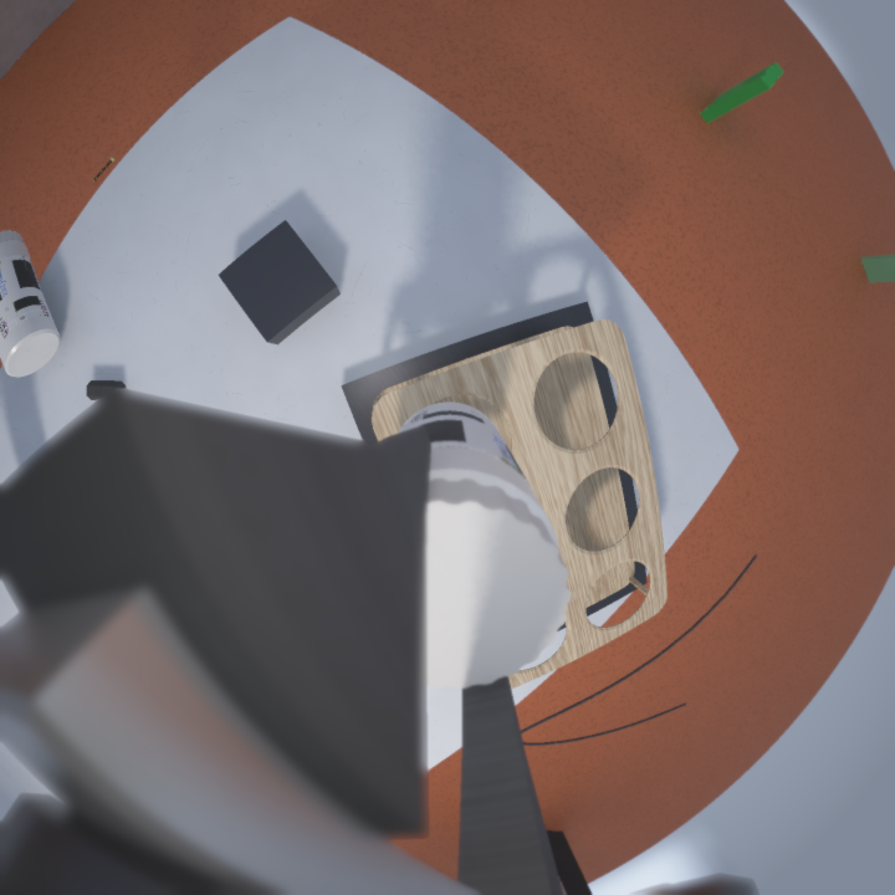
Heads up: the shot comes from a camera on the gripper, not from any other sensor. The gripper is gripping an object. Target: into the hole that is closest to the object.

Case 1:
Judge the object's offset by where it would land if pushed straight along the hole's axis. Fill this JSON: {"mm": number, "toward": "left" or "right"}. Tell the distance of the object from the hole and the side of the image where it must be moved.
{"mm": 9.5, "toward": "right"}

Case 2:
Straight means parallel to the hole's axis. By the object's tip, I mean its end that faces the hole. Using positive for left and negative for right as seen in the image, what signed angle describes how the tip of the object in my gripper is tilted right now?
-10.0°

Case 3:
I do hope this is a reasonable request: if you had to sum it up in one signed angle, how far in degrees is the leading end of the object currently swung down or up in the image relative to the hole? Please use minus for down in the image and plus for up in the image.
+3.6°

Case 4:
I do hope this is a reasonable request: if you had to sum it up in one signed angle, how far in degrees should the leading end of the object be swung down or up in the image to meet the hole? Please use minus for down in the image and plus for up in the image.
-3.6°

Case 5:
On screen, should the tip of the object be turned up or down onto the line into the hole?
down
